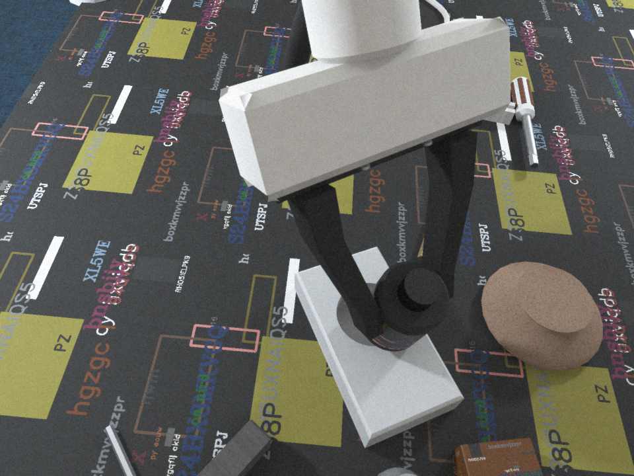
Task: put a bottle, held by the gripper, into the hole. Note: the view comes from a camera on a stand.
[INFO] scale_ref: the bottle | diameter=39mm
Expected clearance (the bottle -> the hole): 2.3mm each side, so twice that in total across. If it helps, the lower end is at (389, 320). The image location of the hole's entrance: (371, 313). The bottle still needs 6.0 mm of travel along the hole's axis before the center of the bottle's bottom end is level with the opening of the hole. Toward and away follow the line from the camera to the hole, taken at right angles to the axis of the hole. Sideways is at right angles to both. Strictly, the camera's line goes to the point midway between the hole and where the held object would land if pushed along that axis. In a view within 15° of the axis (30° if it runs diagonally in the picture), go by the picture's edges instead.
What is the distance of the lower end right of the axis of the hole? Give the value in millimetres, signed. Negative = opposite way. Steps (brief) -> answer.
Lower end at (389, 320), hole at (371, 313)
Gap along the axis ≈ 6.0 mm
Pushed straight in, it lands at (388, 324)
Its miss has a component of 19.6 px right
Scale that way ≈ 1.64 px/mm
Offset = 19.6 / 1.64 = 12.0 mm
=> 12.0
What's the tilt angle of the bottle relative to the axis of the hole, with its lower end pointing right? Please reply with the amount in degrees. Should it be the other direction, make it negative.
-9
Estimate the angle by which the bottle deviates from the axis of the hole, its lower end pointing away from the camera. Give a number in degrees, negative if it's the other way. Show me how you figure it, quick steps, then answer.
Lower end at (389, 320)
50 mm back along its center line: (416, 292)
If it were straight, that would be at (405, 277)
The difference has a component of 9.2 px towards the camera
At about 1.62 px/mm, that's 9.2 / 1.62 = 5.7 mm
Its back end leans asin(5.7 / 50) = 7° that way, so its lower end points away from the camera
=> 7
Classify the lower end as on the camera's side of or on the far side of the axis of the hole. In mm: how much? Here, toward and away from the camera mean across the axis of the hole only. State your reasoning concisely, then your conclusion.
Lower end at (389, 320), hole at (371, 313)
Gap along the axis ≈ 6.0 mm
Pushed straight in, it lands at (388, 324)
Its miss has a component of 4.8 px towards the camera
Scale that way ≈ 1.44 px/mm
Offset = 4.8 / 1.44 = 3.3 mm
=> 3.3 mm to the camera's side
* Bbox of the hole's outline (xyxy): [336, 282, 405, 346]
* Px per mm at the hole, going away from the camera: 1.4
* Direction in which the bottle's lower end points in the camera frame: [-0.15, 0.43, 0.89]
